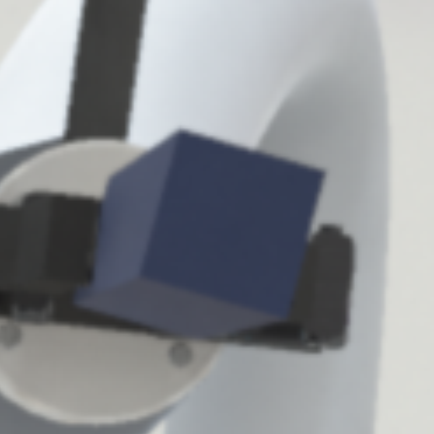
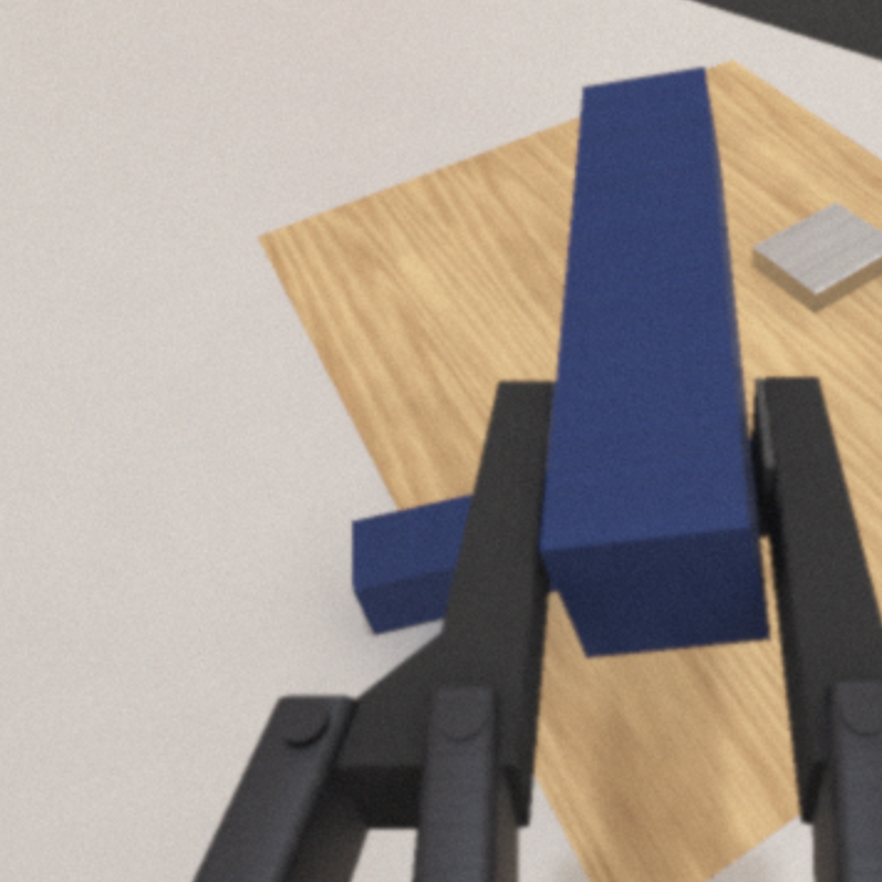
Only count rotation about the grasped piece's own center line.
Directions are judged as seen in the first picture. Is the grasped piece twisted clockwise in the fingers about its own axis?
Yes

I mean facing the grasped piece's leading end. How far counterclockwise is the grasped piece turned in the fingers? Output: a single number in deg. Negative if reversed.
-9

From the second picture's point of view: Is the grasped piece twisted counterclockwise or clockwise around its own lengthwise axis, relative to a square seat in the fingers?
Counterclockwise
